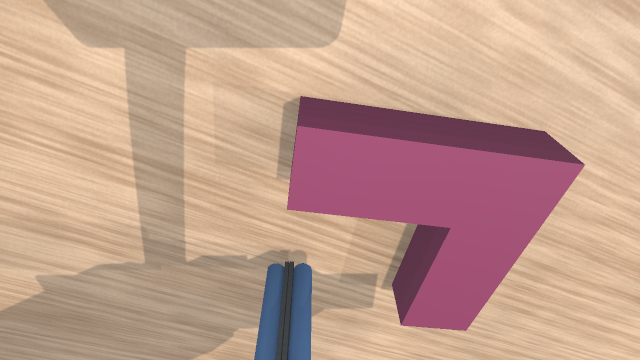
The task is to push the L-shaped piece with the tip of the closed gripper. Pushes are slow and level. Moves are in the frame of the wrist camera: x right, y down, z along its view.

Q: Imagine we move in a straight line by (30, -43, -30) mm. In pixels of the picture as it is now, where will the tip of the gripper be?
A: (386, 150)

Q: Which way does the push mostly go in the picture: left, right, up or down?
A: up

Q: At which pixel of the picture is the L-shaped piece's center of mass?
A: (434, 213)

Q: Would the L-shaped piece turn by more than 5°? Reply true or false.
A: true
